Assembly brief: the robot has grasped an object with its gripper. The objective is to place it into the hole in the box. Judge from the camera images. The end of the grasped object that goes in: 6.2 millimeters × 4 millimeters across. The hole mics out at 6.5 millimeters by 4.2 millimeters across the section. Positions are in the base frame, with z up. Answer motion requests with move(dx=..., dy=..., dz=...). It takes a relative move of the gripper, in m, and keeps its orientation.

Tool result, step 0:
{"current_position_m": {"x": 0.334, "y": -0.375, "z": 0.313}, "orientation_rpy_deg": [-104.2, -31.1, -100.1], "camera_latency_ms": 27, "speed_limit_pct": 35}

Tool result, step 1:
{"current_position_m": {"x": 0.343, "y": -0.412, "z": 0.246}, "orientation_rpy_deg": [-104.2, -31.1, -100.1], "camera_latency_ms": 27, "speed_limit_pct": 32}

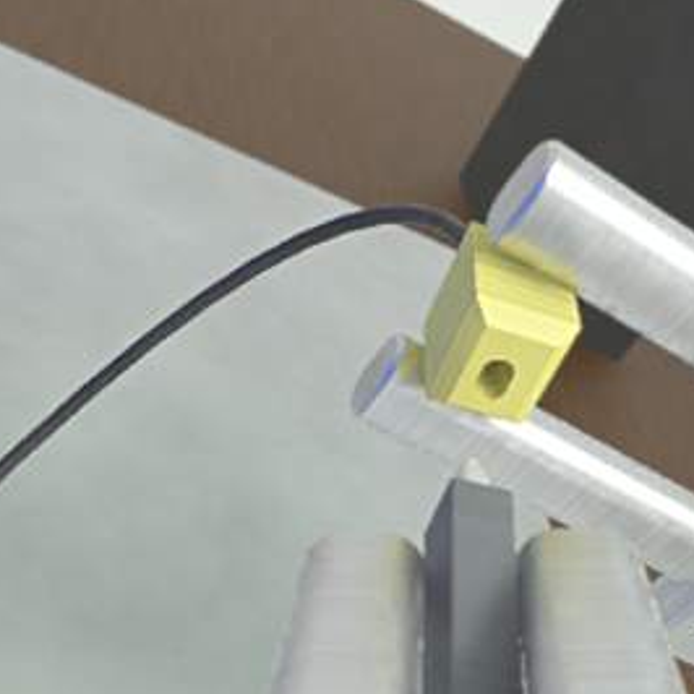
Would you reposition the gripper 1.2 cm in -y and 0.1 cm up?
move(dx=0.000, dy=-0.012, dz=0.001)
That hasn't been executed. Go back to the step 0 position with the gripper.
move(dx=-0.009, dy=0.037, dz=0.067)
